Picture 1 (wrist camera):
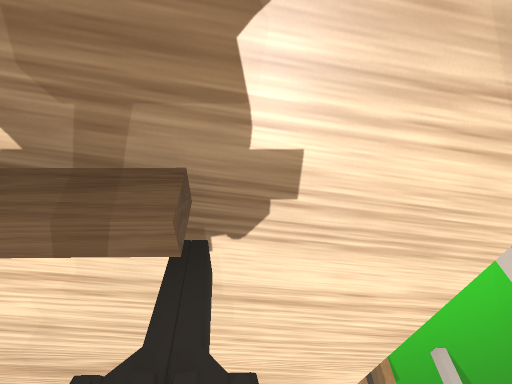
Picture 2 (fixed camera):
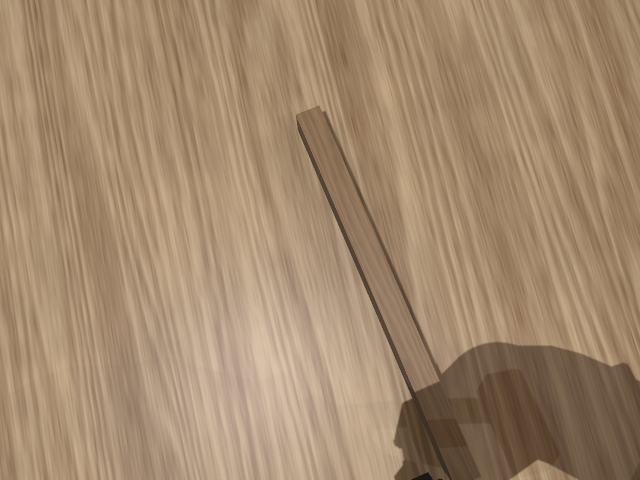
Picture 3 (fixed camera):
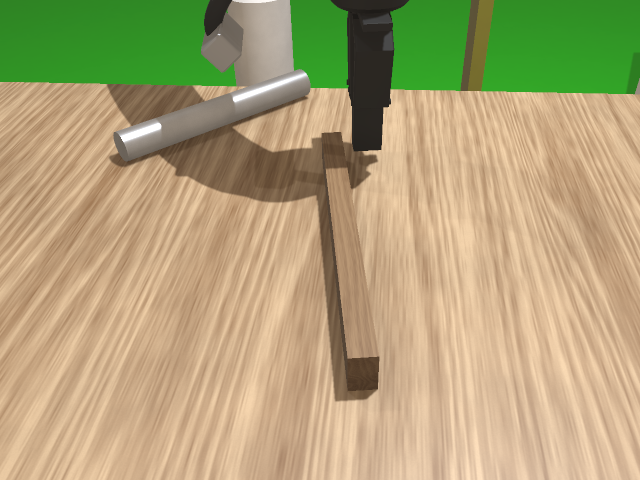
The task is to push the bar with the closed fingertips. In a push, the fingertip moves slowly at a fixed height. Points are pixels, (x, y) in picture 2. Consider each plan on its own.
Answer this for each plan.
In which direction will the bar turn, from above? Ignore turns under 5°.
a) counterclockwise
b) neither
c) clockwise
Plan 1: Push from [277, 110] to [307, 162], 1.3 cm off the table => b
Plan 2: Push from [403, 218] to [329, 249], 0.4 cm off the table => a
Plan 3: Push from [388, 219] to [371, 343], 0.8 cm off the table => b
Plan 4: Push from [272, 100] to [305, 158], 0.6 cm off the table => b
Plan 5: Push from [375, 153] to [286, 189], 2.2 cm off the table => a
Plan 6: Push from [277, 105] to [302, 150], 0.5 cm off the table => b
